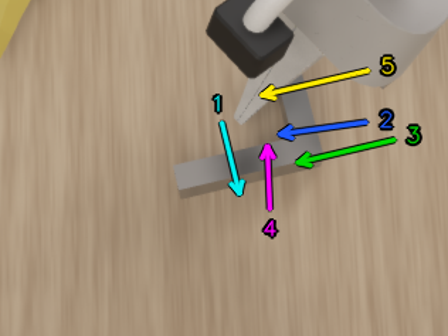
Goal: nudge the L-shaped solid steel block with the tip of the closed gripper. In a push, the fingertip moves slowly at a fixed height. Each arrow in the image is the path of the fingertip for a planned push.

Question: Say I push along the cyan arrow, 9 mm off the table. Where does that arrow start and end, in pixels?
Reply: From [222, 122] to [239, 193]

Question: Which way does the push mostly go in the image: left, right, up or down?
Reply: down

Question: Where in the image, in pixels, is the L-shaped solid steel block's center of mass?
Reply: [266, 136]

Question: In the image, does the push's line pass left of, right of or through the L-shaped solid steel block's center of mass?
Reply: Left of it

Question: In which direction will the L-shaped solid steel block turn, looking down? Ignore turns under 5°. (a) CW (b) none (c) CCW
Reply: c
